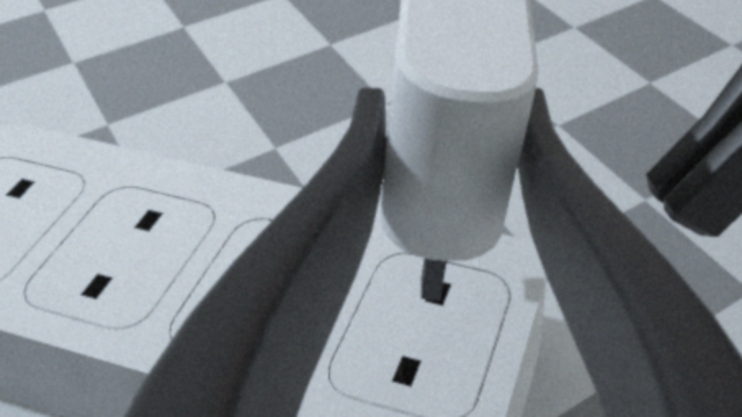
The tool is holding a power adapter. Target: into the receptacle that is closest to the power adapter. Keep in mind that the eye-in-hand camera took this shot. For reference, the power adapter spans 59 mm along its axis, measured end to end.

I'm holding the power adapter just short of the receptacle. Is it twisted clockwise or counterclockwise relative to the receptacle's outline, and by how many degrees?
Counterclockwise, 17 degrees.
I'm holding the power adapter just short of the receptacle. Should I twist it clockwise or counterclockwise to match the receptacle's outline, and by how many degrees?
Clockwise, 17 degrees.
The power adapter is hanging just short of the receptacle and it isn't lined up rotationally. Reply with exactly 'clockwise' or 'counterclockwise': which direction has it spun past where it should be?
counterclockwise
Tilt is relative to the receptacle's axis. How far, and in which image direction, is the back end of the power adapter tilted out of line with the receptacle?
7° to the right
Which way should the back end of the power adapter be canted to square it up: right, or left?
It should be canted left.
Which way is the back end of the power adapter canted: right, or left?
It's canted right.
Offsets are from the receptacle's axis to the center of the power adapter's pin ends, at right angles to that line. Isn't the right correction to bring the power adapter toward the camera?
Yes
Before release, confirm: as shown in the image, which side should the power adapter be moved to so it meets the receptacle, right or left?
Left
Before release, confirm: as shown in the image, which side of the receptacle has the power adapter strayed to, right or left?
Right
